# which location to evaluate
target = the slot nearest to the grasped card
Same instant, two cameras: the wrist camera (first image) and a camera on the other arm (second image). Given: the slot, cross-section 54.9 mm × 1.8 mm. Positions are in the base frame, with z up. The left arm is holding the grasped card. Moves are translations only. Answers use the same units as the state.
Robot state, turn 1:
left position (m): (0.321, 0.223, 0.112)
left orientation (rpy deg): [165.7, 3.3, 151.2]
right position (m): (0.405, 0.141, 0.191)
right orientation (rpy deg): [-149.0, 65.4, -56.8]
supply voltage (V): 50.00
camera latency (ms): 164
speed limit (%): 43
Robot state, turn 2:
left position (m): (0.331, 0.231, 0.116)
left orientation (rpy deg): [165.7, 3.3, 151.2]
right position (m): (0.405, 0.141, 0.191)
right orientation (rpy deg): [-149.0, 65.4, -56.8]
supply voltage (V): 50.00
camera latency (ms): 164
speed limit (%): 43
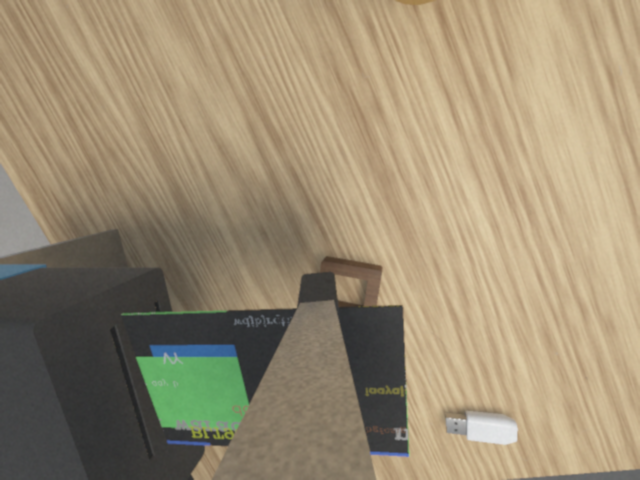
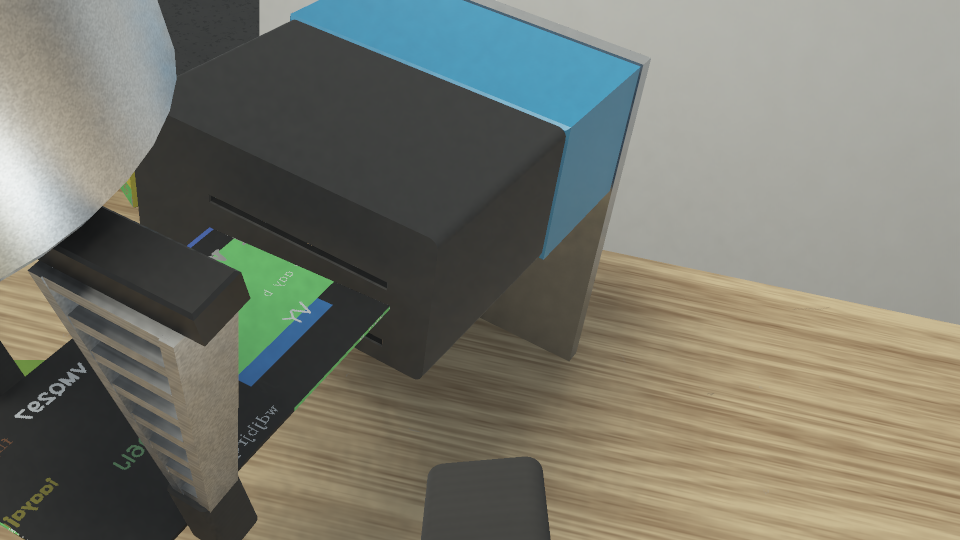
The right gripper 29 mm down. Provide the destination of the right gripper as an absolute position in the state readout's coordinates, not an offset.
(0.405, 0.141, 0.162)
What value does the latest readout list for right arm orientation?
[-149.0, 65.4, -56.8]
